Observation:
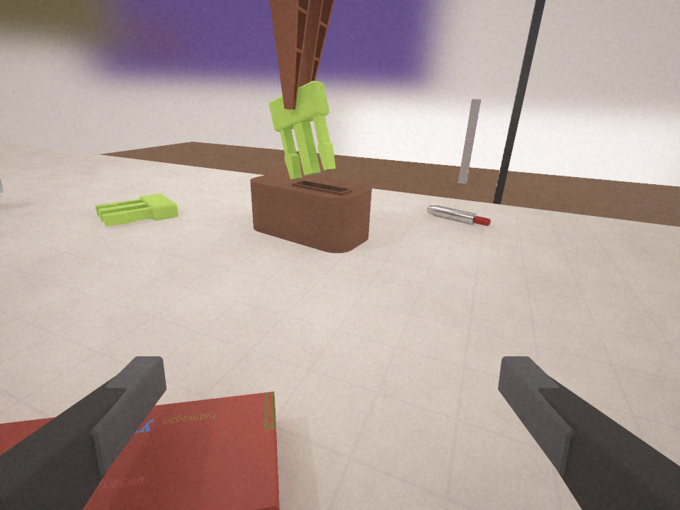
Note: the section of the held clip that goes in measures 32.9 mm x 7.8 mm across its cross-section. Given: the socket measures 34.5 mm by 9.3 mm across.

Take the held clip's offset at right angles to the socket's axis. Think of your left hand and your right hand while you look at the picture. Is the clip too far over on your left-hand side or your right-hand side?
It's too far over on the left-hand side.
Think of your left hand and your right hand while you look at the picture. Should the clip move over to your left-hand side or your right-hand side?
It should move over to the right-hand side.
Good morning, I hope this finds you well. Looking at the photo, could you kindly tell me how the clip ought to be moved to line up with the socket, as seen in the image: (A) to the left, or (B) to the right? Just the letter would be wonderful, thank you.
B
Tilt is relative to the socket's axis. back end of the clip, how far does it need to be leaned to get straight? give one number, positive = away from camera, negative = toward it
-16°
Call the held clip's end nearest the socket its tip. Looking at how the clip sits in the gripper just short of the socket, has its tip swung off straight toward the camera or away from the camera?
Its tip has swung 16° toward the camera.
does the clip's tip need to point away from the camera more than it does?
yes
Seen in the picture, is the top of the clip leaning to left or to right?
left
